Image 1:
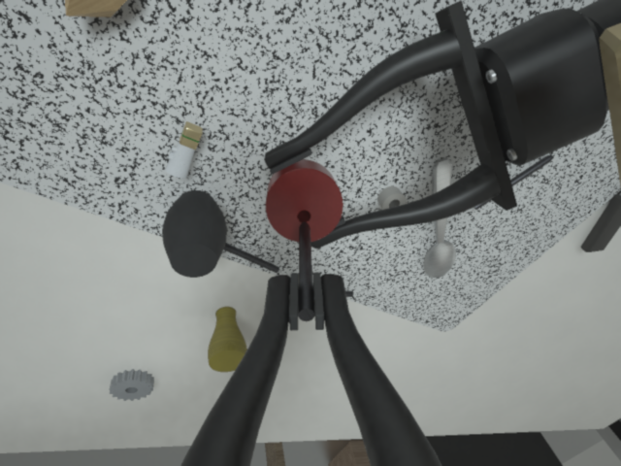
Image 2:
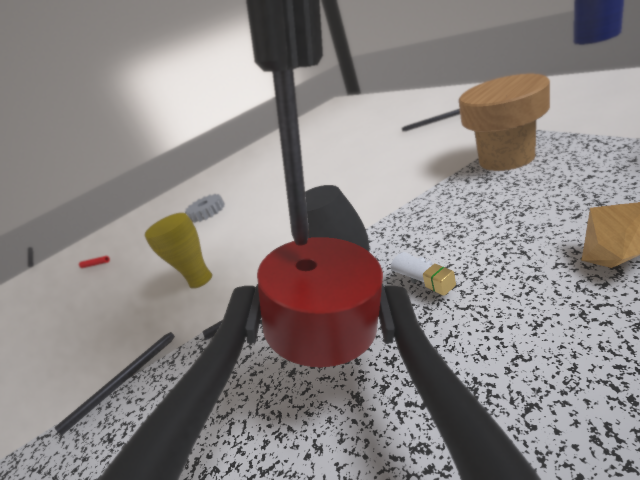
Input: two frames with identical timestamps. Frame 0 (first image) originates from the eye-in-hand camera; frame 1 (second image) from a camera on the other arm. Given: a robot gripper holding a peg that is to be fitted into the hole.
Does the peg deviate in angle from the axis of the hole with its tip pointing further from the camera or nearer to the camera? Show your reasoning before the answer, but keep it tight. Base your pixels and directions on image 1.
Tip at (304, 225)
50 mm back along its center line: (306, 294)
If it were straight, that would be at (313, 281)
The difference has a component of 12.9 px further from the camera
At about 2.68 px/mm, that's 12.9 / 2.68 = 4.8 mm
Its back end leans asin(4.8 / 50) = 6° that way, so its tip points nearer to the camera
=> Nearer
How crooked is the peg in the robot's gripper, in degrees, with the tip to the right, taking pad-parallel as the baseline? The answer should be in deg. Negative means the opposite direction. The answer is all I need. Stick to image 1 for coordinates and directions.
0
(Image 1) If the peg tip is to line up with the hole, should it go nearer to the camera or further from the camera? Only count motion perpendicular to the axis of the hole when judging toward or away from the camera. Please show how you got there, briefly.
Image 1: tip at (304, 225), hole at (304, 216)
Image 2: tip at (301, 242), hole at (306, 264)
Let g be the gap along the axis, d the offset away from image 1's camera, and s the offset to the right in image 1
s ≈ -0.4 mm
In image 1 it looks 3.7 mm out along the axis: 0.34 g + 0.94 d = 3.7
In image 2 it looks 6.2 mm out along the axis: 0.81 g + 0.21 d - 0.54 s = 6.2
Solving: g = 7.0 mm, d = 1.4 mm
=> Nearer
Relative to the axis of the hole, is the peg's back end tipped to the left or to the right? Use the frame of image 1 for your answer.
Left
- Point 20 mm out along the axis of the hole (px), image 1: (306, 233)
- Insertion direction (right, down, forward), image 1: [-0.07, -0.38, 0.92]
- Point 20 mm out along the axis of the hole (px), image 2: (304, 202)
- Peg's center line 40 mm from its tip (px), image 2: (285, 92)
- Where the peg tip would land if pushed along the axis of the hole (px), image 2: (301, 262)
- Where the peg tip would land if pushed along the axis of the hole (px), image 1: (303, 219)
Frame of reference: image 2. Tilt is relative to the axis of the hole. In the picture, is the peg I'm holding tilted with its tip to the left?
No
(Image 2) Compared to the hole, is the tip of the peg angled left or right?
Right.
